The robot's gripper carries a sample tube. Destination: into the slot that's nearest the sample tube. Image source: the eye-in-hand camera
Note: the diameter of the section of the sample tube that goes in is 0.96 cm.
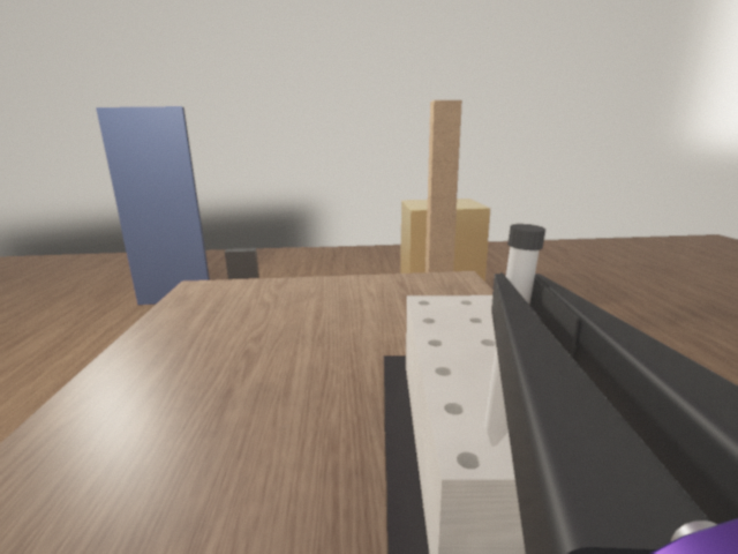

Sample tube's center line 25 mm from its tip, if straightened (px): (498, 395)
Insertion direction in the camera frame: [0.02, 0.95, 0.32]
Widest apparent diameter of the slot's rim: 25 px
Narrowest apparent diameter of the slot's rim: 17 px
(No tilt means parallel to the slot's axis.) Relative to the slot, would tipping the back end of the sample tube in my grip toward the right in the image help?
No
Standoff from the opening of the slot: 9 mm
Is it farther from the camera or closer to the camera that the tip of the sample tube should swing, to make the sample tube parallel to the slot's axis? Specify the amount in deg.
1° closer
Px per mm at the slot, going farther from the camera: 1.6
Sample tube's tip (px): (493, 444)
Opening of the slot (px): (468, 460)
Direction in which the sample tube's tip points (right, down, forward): [-0.02, 0.93, 0.35]
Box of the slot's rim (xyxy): [456, 451, 480, 469]
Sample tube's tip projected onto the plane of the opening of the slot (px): (491, 462)
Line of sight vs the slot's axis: 48°
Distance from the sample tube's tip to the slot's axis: 10 mm
